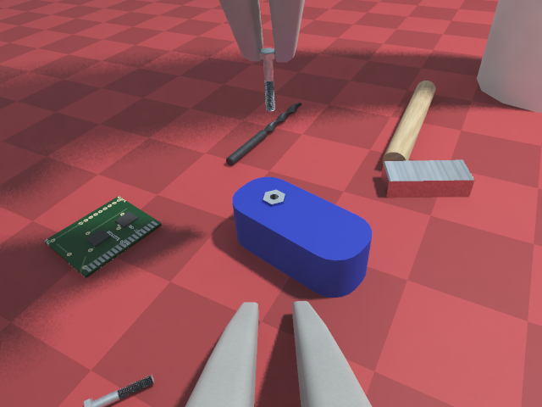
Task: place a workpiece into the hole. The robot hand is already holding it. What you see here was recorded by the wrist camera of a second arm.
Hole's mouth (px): [274, 196]
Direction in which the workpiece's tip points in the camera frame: [0.04, 0.77, 0.64]
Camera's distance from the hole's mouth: 15.9 cm

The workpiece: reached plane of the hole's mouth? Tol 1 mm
No
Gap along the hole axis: 36.1 mm
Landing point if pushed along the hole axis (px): [274, 195]
